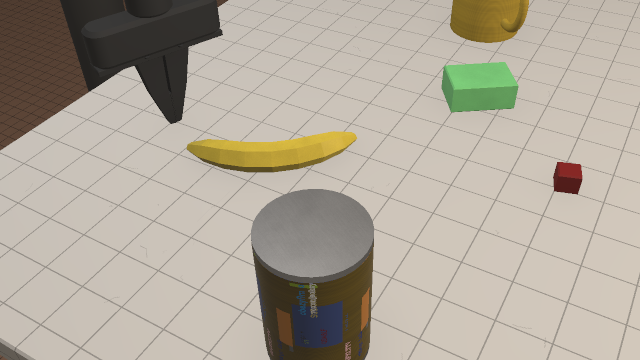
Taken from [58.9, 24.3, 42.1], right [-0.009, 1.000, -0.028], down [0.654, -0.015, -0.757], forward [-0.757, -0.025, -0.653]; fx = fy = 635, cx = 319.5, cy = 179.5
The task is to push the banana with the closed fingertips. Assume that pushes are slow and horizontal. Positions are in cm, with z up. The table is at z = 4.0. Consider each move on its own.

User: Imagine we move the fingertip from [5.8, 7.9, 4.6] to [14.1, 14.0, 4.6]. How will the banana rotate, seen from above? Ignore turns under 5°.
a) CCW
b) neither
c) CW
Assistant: a

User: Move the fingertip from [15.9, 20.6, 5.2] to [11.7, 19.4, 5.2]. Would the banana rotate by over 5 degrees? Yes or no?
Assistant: Yes
